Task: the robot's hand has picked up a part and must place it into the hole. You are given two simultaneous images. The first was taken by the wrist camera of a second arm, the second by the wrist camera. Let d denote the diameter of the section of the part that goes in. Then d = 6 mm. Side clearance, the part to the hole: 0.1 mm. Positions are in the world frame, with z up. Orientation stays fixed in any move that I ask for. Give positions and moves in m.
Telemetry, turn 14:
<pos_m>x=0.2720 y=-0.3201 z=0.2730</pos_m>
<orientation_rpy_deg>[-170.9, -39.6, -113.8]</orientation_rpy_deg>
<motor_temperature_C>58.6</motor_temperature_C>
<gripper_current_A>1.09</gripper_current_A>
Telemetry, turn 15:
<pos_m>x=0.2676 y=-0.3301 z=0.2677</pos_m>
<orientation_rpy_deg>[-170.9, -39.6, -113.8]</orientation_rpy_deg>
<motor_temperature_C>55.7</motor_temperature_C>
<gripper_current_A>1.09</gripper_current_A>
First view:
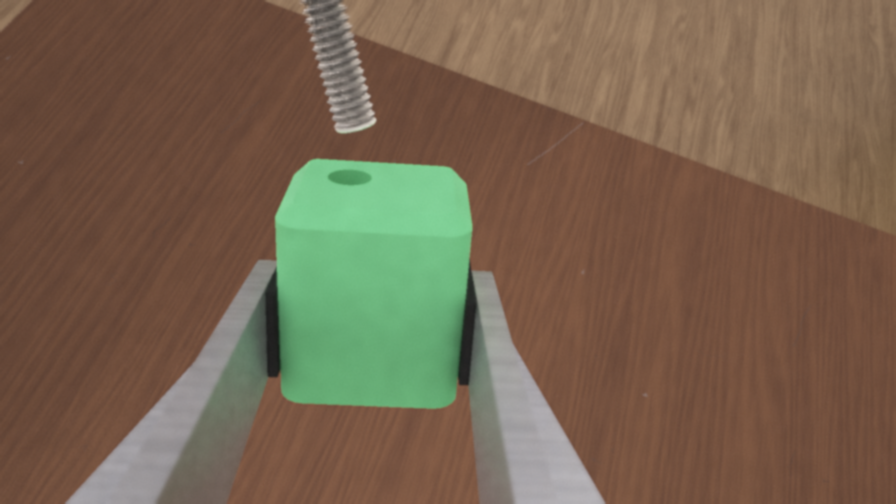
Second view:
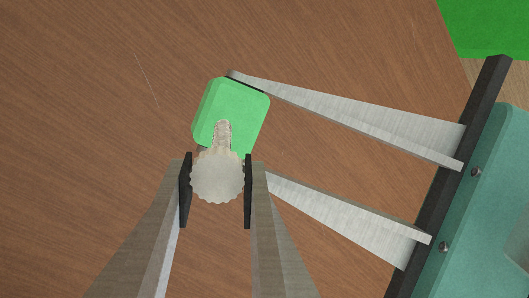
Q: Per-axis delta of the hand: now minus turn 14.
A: x=-0.0044 y=-0.0100 z=-0.0053
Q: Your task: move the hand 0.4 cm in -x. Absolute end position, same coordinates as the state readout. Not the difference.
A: x=0.2636 y=-0.3301 z=0.2677
